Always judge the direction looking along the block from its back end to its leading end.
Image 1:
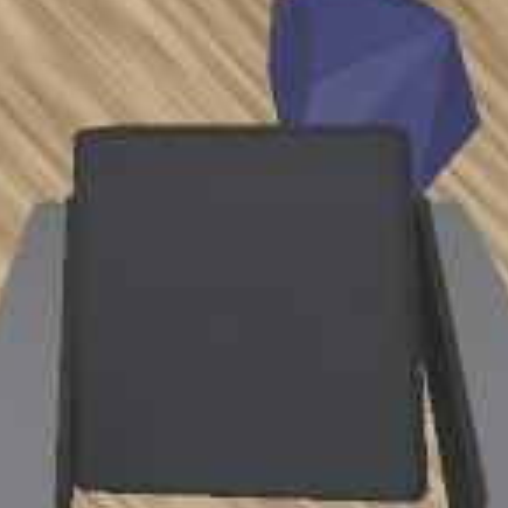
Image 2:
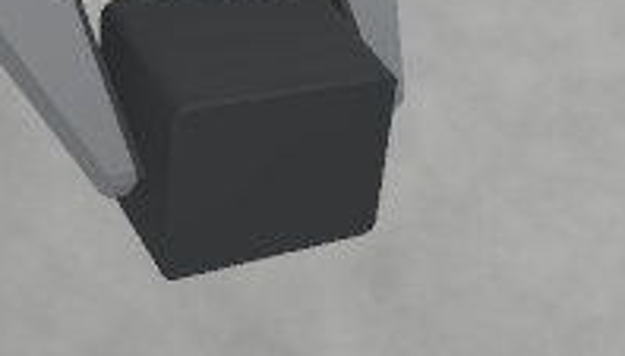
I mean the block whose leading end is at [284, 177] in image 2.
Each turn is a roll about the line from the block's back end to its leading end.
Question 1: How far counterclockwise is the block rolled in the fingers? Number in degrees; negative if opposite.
8

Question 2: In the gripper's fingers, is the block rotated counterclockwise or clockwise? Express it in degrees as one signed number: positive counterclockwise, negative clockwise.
8
